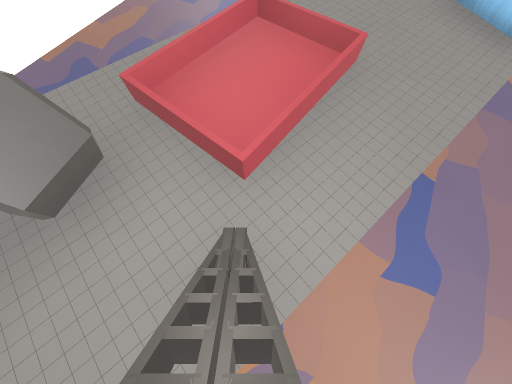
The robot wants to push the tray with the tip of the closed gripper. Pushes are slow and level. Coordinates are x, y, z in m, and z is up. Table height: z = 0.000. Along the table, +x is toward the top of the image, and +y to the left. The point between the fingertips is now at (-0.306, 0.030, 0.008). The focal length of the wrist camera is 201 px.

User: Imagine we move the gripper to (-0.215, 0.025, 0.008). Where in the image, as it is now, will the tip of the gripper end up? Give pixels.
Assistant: (248, 99)

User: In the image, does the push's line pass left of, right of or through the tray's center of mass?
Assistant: Through it

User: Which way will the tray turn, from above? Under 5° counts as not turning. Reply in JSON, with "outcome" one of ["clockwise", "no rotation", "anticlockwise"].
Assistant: {"outcome": "no rotation"}
